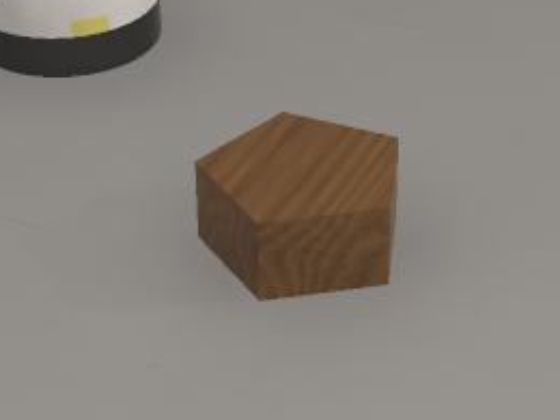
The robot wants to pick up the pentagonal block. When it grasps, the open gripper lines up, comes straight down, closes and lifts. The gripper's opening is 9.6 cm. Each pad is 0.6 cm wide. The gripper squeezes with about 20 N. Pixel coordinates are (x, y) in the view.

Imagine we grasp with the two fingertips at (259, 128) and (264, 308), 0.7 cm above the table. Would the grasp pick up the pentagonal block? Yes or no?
Yes
